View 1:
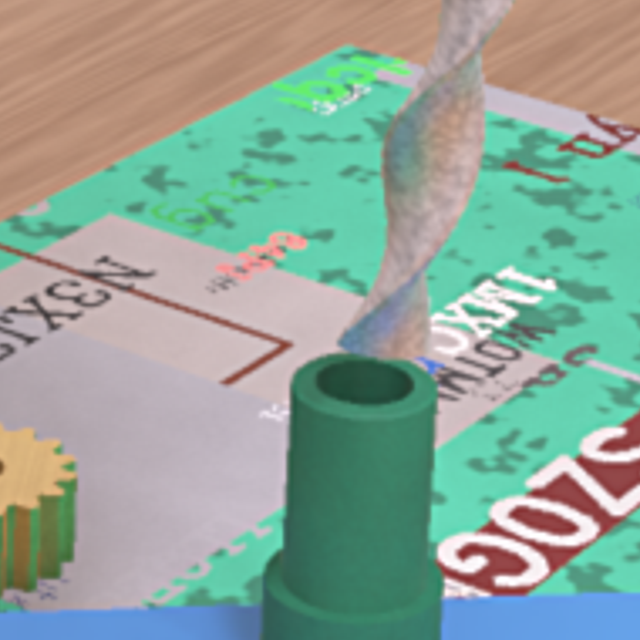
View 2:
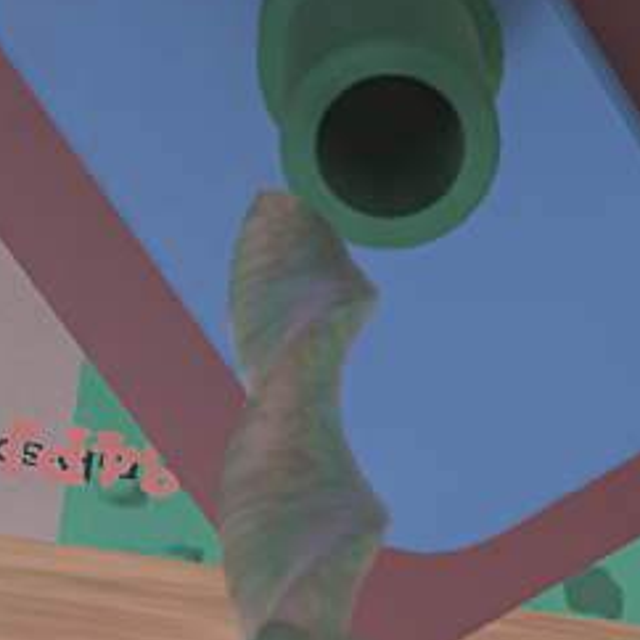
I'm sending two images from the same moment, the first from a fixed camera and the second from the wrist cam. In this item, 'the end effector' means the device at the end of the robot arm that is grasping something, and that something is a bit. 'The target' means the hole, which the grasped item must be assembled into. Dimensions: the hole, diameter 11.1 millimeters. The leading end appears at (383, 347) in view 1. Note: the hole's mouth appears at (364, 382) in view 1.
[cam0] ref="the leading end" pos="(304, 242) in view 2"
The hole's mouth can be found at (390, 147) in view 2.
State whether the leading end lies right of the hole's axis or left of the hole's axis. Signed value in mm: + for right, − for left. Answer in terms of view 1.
1.8

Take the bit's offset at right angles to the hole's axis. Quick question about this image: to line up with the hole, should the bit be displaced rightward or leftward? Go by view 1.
It should be displaced leftward.

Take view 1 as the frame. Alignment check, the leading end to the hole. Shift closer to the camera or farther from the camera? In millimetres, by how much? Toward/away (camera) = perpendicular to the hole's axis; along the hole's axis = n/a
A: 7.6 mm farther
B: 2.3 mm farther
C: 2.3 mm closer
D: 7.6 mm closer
A

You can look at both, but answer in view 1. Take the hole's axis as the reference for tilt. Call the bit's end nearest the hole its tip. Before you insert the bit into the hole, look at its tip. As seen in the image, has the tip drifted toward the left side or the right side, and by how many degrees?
The left side, 9 degrees

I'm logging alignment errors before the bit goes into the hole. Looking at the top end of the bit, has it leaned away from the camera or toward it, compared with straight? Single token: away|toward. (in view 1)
toward
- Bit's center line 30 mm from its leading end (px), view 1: (444, 103)
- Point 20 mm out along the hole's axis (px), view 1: (374, 215)
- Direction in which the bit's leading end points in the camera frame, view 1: [-0.21, 0.92, 0.35]
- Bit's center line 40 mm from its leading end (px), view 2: (305, 575)
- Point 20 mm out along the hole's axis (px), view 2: (400, 235)
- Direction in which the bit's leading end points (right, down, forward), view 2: [0.00, -0.56, 0.83]
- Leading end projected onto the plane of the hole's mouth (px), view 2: (303, 206)
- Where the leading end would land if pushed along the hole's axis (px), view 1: (379, 415)

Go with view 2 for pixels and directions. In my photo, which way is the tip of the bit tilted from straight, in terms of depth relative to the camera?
Toward the camera

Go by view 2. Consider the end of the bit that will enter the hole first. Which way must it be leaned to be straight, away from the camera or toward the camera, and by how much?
Away from the camera, 10°
